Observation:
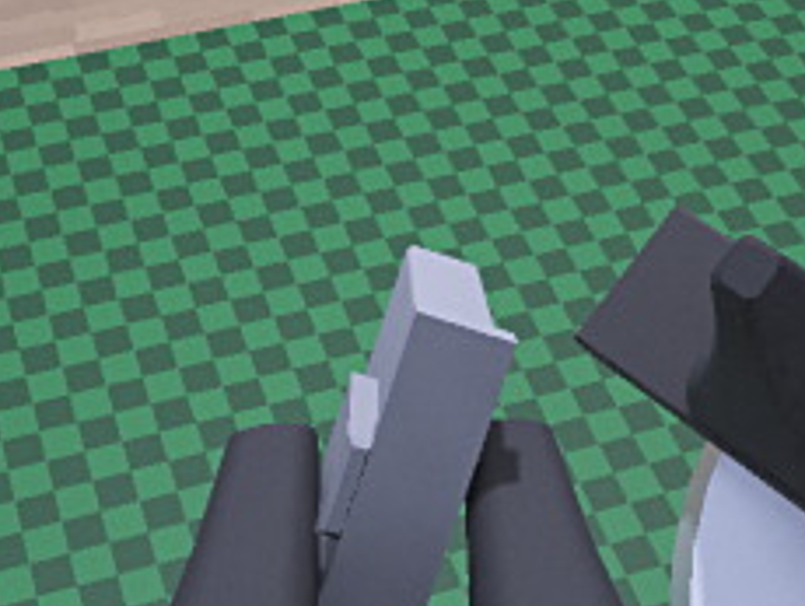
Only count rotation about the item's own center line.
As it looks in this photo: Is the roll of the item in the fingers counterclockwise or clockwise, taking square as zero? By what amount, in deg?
19° clockwise
